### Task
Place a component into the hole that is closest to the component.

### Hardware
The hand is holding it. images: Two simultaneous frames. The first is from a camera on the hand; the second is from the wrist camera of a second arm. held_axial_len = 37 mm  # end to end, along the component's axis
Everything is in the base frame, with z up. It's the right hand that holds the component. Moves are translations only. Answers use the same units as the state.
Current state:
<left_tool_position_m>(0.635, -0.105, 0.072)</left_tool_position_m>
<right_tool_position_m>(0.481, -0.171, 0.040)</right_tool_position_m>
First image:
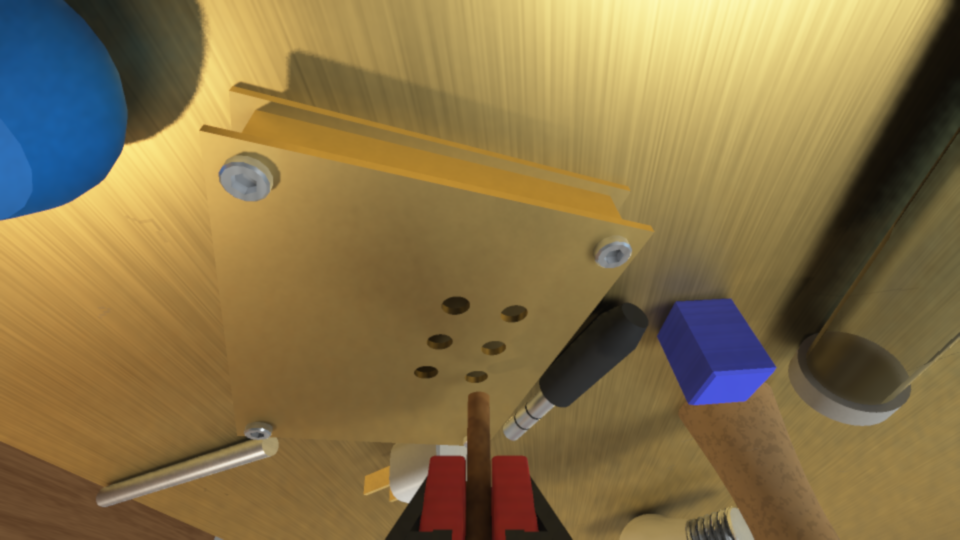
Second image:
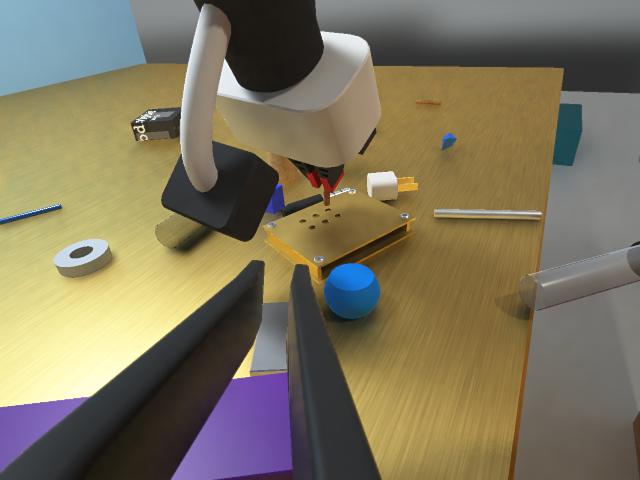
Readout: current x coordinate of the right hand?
0.481
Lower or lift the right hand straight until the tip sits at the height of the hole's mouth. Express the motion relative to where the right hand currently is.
(0.000, 0.000, -0.006)
